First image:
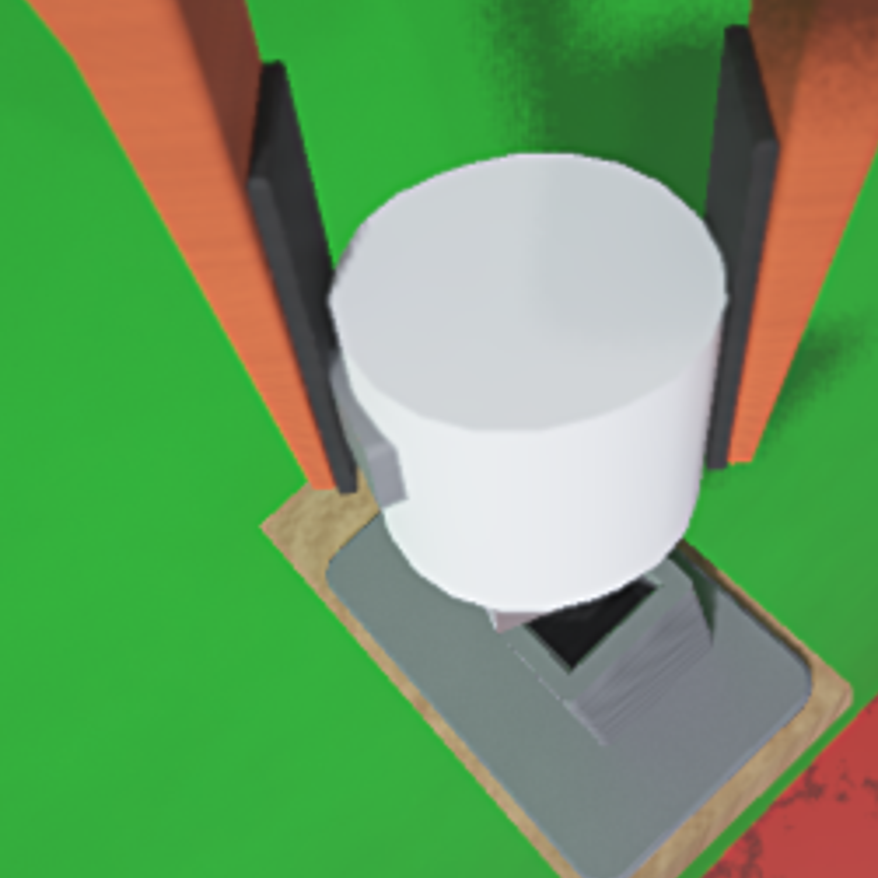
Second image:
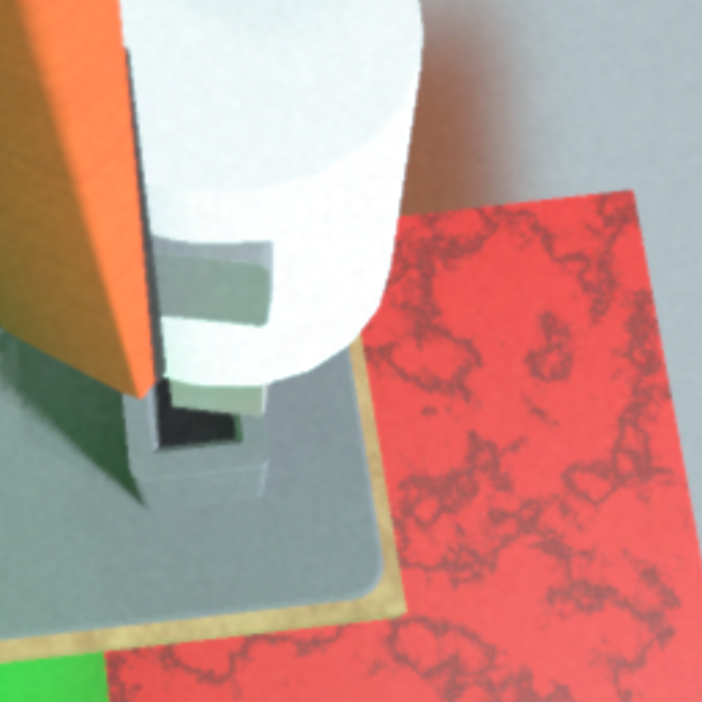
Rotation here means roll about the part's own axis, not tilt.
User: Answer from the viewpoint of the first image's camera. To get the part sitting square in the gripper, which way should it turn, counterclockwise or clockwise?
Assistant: clockwise
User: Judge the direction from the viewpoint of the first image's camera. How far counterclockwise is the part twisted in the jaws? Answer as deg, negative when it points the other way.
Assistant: 22
